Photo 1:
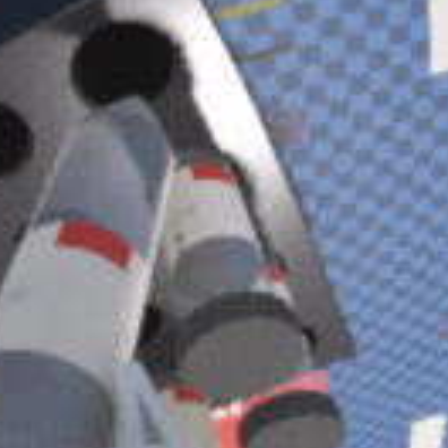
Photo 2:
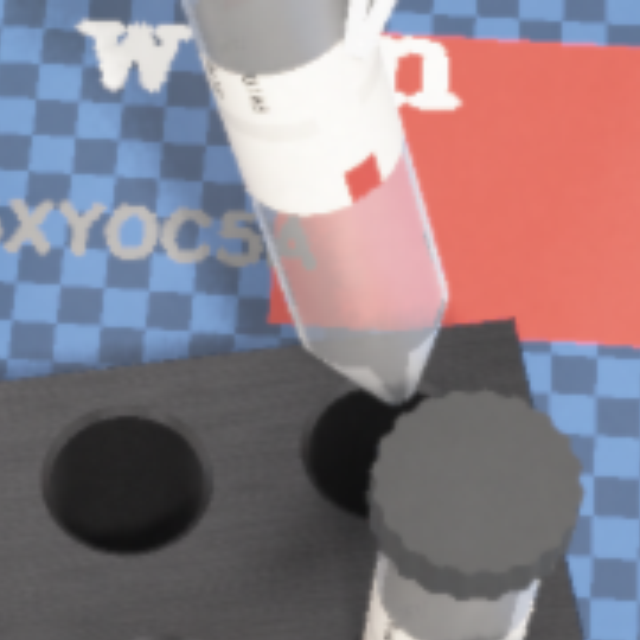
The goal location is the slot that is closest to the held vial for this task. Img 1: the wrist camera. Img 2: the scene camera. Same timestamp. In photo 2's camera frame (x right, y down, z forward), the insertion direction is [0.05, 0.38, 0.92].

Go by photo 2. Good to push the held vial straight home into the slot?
No. Swing the held vial's tail end 16° right and 4° closer to the camera, pivoting on its tip. Then push it straight in.
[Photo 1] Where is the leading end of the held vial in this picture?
(134, 107)
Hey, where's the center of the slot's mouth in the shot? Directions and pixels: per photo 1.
(125, 70)
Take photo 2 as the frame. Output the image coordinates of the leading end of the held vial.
(396, 388)
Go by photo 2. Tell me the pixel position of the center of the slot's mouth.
(387, 447)
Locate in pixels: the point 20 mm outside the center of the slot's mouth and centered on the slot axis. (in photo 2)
(397, 384)
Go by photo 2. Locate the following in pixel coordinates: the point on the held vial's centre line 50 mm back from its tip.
(332, 185)
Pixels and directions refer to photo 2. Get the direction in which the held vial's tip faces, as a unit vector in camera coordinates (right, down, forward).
[0.31, 0.47, 0.83]
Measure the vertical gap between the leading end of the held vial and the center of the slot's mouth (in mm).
18.4 mm
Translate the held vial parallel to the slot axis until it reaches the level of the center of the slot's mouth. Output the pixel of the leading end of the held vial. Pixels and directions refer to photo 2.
(387, 446)
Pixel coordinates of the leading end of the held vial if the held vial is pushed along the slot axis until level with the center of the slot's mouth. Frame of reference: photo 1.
(125, 69)
